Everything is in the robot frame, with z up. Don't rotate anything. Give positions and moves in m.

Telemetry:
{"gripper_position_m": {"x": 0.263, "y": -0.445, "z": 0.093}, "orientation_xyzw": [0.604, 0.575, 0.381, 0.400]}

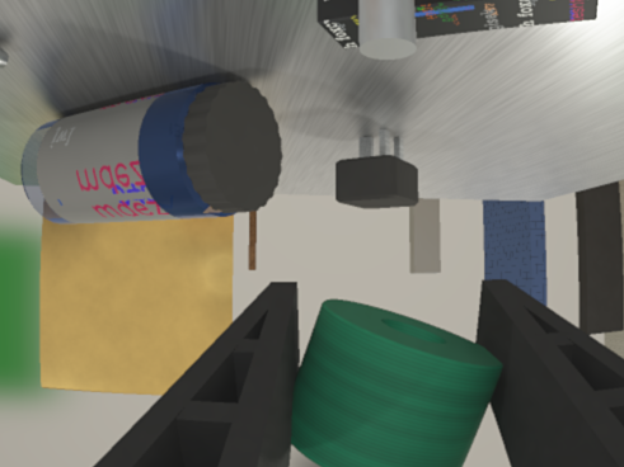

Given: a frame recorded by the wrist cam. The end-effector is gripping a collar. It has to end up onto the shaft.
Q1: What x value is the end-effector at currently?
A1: 0.263

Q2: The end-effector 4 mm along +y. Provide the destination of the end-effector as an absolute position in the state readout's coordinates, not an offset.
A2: {"x": 0.263, "y": -0.441, "z": 0.093}

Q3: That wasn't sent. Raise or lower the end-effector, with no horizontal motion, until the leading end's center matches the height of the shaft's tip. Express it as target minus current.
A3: {"x": 0.000, "y": 0.000, "z": -0.047}

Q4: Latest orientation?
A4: [0.604, 0.575, 0.381, 0.400]
